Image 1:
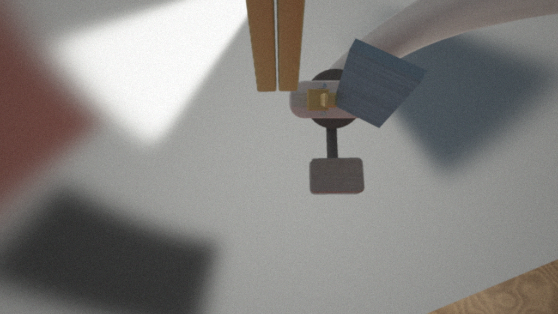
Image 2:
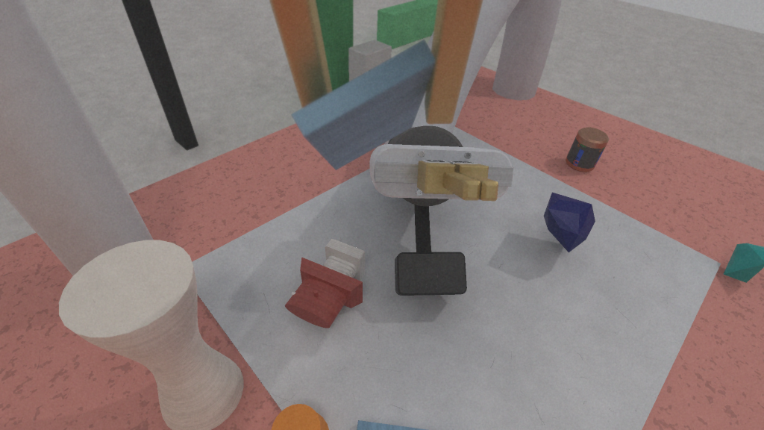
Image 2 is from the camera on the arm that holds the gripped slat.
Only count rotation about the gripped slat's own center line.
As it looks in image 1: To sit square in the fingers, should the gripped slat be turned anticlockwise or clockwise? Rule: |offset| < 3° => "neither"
Anticlockwise
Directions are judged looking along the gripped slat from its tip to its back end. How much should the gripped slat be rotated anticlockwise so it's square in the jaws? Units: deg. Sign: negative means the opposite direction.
28.4
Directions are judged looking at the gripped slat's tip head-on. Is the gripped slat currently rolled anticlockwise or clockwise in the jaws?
Clockwise
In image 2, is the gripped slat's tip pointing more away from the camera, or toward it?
Away
